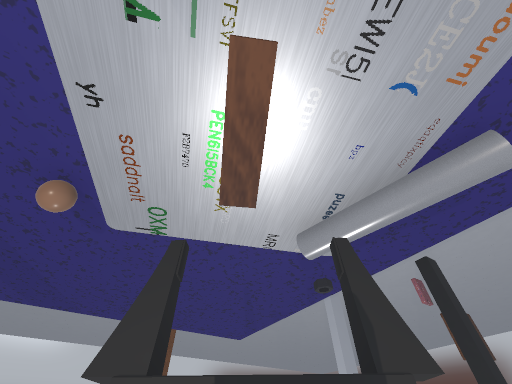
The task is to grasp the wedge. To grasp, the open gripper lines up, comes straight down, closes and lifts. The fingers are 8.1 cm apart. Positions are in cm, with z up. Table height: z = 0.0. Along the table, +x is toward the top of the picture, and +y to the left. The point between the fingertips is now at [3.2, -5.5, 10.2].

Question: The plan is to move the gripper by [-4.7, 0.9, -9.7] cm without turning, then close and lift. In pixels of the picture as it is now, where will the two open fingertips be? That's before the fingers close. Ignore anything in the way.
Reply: [207, 186] and [289, 184]

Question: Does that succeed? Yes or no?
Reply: No
